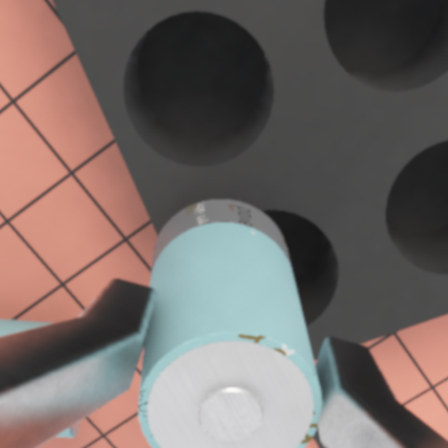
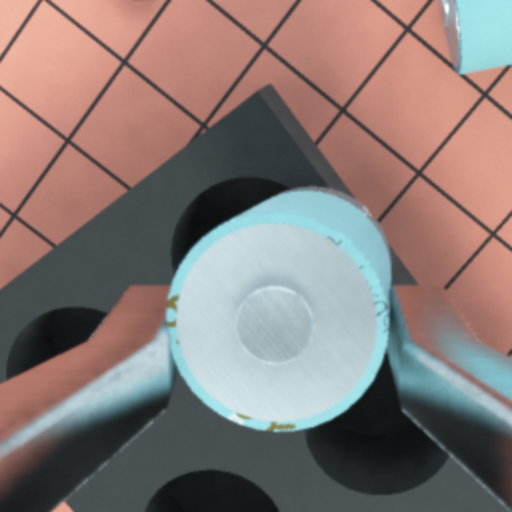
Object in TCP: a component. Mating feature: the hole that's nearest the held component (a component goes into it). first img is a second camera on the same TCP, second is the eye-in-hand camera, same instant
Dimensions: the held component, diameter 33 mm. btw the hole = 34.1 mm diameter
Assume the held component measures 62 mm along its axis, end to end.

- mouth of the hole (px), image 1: (270, 275)
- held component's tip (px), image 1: (220, 262)
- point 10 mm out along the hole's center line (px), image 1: (273, 290)
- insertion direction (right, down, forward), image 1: [-0.03, -0.42, 0.91]
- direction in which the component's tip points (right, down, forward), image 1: [-0.06, -0.51, 0.86]
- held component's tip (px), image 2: (312, 265)
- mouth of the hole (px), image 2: (250, 256)
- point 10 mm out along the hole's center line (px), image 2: (245, 267)
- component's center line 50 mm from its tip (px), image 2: (284, 310)
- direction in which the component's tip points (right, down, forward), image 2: [0.11, -0.18, 0.98]
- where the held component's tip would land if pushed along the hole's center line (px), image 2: (313, 262)
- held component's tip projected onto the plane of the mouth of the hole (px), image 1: (220, 258)
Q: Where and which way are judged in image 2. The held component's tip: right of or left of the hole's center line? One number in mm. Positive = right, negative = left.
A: 13.4
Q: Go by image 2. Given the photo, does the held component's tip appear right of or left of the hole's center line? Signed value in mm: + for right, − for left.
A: 13.4
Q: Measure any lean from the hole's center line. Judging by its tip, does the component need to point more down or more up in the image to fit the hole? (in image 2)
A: up
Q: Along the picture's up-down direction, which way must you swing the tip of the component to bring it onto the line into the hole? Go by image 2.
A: Upward
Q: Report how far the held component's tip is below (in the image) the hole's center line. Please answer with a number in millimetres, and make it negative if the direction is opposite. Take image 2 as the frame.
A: 1.1
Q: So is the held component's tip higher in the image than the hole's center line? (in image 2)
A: no
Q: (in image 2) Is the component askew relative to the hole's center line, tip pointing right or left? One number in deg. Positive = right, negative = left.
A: 3
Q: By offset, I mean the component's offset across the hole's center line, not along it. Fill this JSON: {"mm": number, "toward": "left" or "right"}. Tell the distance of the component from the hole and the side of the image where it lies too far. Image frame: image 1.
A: {"mm": 12.2, "toward": "left"}
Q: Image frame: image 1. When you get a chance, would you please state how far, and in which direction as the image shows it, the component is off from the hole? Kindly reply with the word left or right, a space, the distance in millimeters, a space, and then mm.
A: left 12.2 mm
